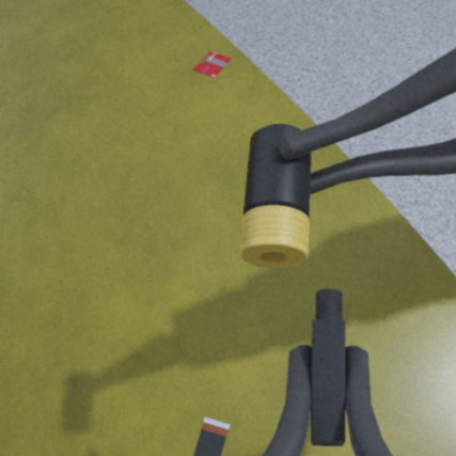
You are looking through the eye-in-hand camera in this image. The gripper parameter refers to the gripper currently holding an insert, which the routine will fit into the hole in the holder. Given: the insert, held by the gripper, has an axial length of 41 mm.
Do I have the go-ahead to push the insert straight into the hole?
Not yet. Swing the insert's back end 4° farther from the camera, pivoting on its leading end. Shift the insert 15.7 mm left and 2.8 mm farther from the camera. Then push it straight in.
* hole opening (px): [273, 257]
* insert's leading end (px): [329, 293]
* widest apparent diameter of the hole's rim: 29 px
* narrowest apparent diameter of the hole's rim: 11 px
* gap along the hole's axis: 11.3 mm
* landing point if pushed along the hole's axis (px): [329, 255]
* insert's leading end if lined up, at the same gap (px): [272, 295]
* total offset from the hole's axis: 15.9 mm
